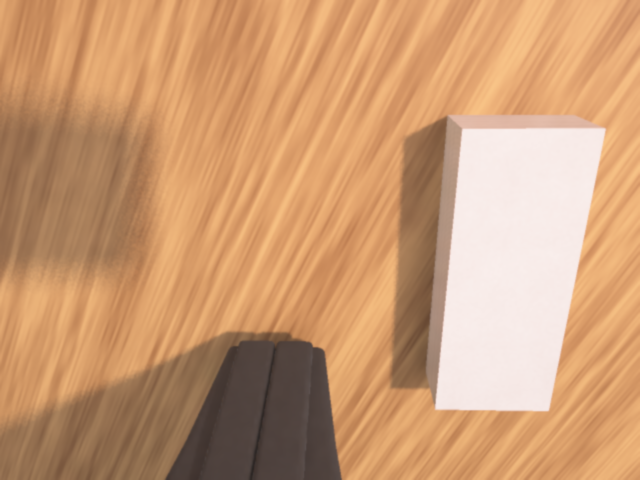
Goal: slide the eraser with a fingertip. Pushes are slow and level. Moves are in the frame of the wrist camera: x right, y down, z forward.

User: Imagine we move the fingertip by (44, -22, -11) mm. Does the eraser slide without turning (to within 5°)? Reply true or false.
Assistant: false
